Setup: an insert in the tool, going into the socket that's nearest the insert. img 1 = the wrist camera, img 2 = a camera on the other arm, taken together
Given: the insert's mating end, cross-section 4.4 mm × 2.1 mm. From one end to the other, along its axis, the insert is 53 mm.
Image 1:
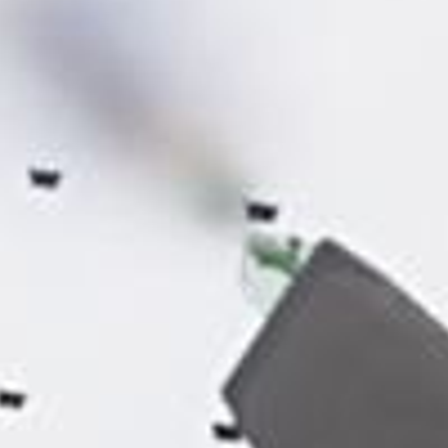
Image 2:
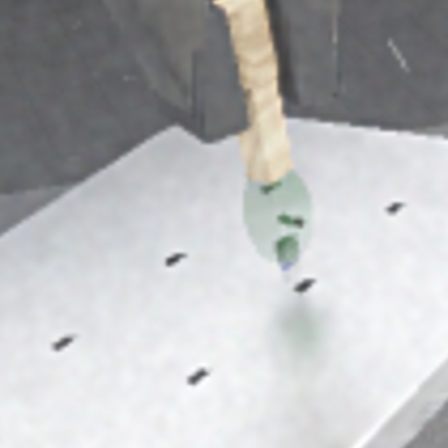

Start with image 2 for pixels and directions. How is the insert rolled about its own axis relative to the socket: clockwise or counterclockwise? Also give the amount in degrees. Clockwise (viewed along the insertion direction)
Unclear from this view: probably between 11° clockwise and 22° counterclockwise. I'd look again from closer, or from another side.
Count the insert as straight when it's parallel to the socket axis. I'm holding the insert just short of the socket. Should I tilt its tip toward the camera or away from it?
Toward the camera.
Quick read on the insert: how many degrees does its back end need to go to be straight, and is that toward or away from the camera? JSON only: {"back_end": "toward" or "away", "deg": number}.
{"back_end": "away", "deg": 2}
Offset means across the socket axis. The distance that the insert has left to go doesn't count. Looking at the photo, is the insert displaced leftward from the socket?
Yes
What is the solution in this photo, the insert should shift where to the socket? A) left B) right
B
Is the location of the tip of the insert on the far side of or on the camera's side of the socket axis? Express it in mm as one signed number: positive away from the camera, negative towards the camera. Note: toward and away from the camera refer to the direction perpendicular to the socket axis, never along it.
3.2
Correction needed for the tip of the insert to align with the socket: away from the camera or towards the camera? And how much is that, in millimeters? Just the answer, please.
3.2 mm towards
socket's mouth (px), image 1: [262, 212]
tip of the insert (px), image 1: [250, 238]
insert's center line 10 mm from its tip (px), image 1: [281, 268]
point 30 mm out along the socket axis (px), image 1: [371, 322]
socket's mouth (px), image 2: [304, 285]
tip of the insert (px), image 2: [291, 277]
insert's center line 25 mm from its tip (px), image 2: [266, 154]
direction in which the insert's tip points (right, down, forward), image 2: [0.12, 0.87, 0.47]
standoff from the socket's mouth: 0.2 mm
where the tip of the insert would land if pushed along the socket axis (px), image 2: [292, 278]
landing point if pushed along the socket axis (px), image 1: [249, 237]
